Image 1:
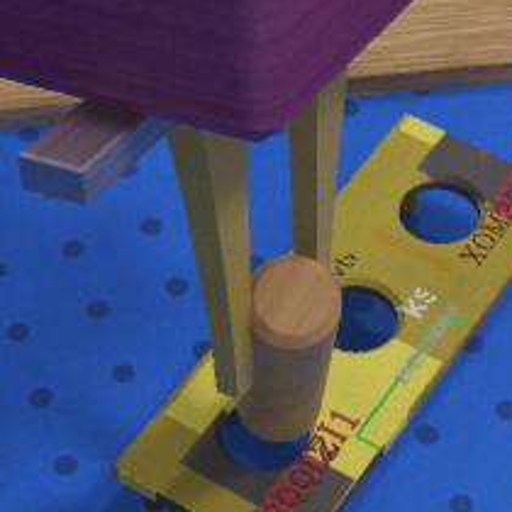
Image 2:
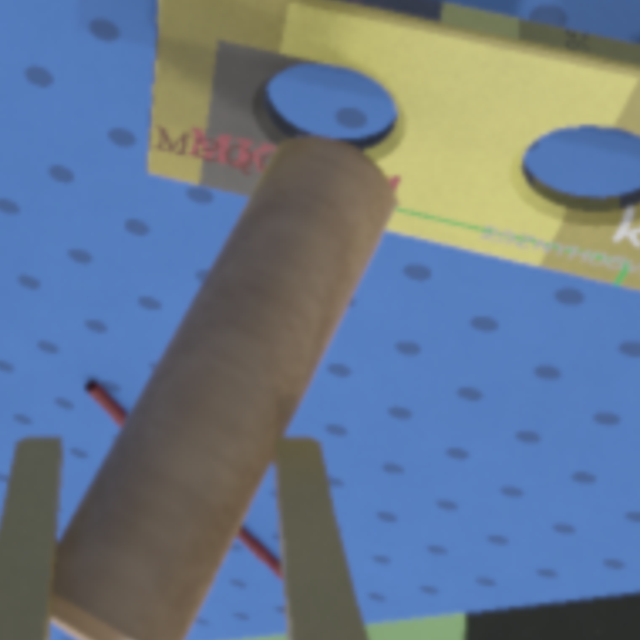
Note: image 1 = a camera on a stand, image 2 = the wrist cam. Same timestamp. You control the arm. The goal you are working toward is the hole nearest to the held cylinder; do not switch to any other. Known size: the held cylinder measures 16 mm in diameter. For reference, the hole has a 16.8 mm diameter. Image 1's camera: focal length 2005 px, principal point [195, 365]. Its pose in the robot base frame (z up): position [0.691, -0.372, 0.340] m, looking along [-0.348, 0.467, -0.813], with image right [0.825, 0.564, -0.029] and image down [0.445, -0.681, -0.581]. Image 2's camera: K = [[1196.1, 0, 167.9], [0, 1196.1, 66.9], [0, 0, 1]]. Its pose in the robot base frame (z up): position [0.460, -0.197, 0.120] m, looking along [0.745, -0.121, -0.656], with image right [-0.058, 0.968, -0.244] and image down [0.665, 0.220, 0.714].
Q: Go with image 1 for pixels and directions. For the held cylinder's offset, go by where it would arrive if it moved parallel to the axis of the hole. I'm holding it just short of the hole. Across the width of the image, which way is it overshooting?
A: To the right.

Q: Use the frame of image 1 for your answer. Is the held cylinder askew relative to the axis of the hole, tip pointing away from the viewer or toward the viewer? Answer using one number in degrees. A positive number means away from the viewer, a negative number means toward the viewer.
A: 18

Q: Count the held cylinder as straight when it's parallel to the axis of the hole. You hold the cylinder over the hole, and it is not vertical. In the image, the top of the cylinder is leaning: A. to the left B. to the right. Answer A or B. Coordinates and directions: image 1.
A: B

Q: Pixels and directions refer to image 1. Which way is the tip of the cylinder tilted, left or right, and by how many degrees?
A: Left, 2 degrees
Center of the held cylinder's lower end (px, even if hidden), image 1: [278, 403]
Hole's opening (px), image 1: [265, 429]
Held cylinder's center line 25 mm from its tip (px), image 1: [283, 363]
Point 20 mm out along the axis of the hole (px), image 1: [265, 369]
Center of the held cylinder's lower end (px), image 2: [341, 166]
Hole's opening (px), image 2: [328, 117]
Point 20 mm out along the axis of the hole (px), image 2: [300, 247]
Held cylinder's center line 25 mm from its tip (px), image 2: [250, 342]
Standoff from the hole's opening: 6.3 mm
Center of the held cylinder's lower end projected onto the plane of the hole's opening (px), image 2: [349, 128]
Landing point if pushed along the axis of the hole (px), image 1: [278, 422]
